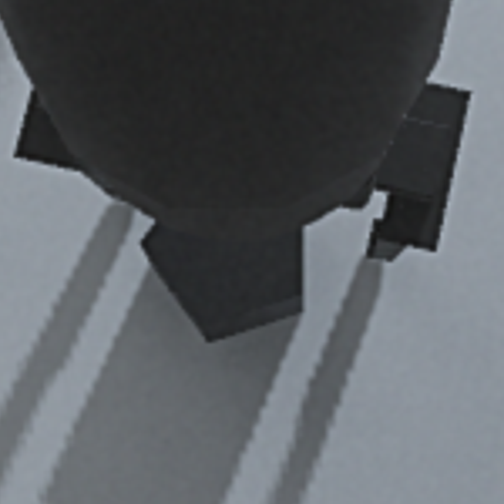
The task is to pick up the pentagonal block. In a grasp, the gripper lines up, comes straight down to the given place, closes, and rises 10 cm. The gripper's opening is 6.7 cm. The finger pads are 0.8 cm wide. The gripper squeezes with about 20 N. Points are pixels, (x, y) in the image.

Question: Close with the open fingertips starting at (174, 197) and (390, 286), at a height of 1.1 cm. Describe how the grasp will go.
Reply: It's held firmly, and lifts cleanly.
